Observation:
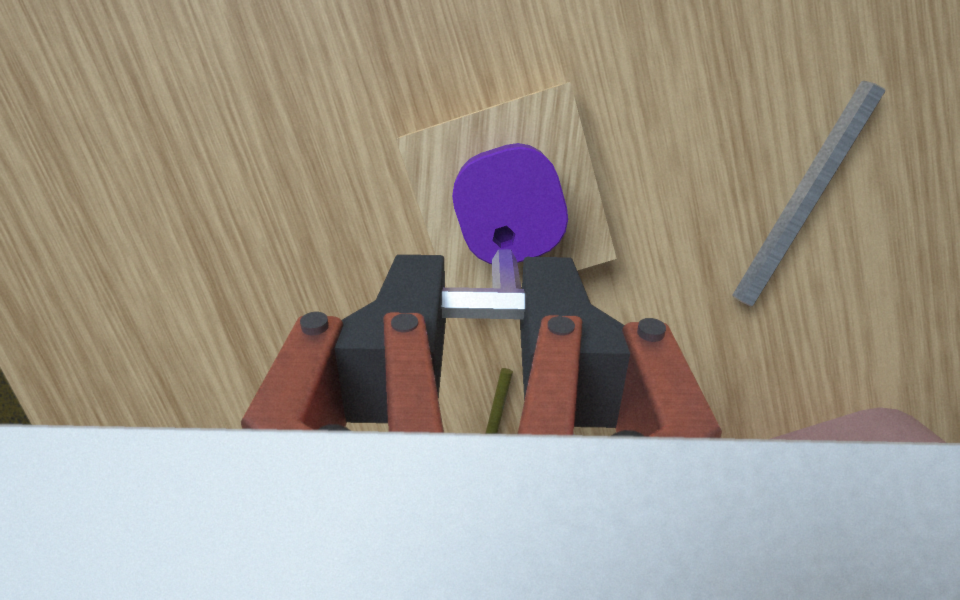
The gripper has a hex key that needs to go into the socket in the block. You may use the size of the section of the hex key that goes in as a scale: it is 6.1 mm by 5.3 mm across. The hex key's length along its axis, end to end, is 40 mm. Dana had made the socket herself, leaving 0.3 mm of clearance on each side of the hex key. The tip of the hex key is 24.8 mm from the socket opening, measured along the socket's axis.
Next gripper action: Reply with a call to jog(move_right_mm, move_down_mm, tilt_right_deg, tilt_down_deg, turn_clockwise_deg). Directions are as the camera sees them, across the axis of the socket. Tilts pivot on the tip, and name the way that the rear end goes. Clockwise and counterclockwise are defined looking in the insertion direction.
jog(0.4, -0.4, 0, 0, -18)
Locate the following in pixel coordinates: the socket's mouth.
(503, 237)
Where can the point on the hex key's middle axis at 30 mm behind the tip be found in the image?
(507, 294)
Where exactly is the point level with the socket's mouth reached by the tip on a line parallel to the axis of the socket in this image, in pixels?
(502, 238)
